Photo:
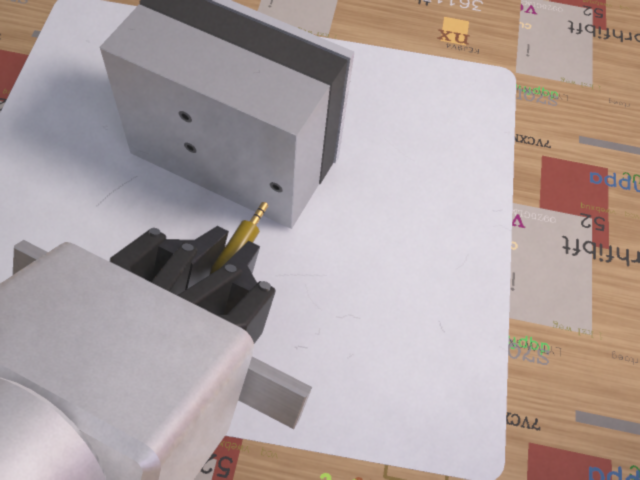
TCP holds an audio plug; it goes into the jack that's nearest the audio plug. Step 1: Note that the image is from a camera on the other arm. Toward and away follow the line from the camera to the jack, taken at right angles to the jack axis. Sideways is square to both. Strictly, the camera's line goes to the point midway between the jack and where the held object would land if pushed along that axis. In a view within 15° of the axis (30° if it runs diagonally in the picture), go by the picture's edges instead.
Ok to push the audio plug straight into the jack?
Yes. It's lined up and straight, so slide it straight in.
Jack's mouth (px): (276,187)
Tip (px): (265,203)
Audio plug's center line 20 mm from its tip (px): (243,237)
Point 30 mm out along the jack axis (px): (243,237)
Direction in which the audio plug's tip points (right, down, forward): [0.43, -0.76, 0.49]
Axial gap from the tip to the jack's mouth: 10.0 mm
